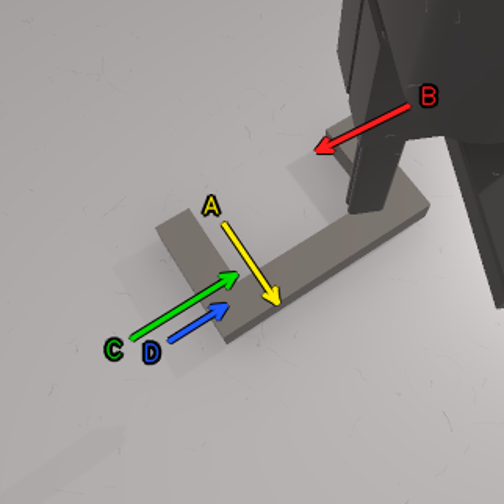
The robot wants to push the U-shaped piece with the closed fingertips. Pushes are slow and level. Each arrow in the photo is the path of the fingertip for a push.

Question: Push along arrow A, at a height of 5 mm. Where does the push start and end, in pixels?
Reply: From (224, 224) to (276, 302)

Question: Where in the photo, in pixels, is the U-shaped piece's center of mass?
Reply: (304, 235)

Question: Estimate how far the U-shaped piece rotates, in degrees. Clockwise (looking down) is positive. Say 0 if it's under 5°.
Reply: -15
